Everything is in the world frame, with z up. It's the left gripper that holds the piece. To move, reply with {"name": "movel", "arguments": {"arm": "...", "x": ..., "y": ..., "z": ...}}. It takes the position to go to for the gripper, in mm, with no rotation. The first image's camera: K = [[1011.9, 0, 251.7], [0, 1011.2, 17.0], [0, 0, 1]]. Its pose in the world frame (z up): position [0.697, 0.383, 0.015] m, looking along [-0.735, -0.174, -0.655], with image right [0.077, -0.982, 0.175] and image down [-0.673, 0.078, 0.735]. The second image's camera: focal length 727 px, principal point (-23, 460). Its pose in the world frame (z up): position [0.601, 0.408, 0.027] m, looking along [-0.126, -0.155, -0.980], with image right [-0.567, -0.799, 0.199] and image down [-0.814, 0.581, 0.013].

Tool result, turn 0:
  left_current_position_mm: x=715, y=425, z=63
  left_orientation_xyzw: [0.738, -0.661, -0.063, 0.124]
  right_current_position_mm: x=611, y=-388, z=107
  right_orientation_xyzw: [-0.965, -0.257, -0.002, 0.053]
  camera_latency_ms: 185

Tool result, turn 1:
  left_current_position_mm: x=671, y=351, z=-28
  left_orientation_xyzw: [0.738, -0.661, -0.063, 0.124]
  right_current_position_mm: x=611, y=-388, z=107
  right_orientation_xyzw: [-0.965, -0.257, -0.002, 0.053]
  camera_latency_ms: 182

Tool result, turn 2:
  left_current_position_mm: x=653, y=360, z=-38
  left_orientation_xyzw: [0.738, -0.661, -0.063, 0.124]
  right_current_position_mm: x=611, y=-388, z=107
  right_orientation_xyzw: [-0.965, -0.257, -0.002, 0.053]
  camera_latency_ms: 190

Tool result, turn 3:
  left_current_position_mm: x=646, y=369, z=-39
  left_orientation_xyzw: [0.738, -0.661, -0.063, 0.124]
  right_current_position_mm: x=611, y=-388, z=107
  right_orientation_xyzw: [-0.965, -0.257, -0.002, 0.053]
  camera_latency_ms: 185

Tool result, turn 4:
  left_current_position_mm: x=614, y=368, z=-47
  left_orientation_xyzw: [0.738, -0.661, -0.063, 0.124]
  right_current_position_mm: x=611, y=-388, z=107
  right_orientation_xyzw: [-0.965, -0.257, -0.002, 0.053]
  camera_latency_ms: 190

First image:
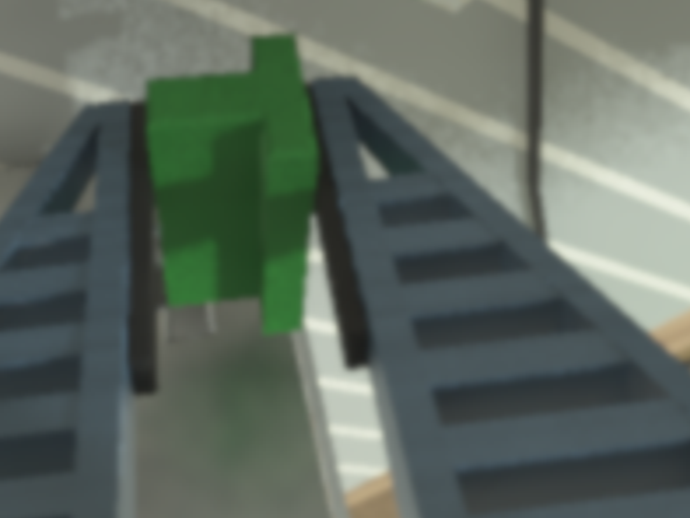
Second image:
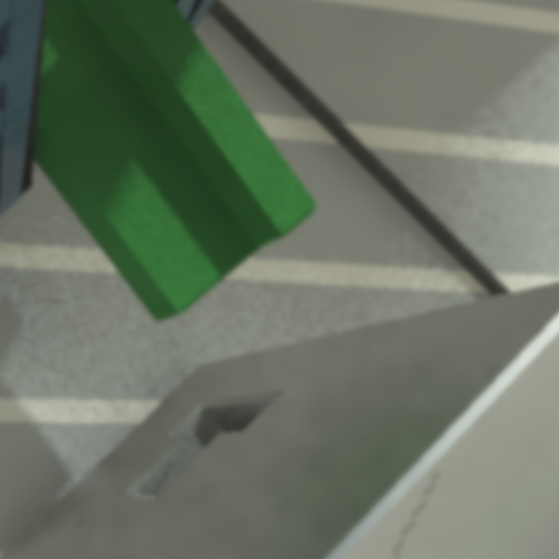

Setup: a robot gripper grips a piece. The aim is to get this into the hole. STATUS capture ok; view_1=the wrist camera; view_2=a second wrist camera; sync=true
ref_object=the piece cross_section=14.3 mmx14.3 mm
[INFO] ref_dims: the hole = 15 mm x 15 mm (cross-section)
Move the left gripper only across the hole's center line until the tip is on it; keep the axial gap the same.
{"name": "movel", "arguments": {"arm": "left", "x": 613, "y": 379, "z": -55}}

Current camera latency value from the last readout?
190 ms

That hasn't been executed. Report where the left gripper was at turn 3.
x=646, y=369, z=-39

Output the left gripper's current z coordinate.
-47
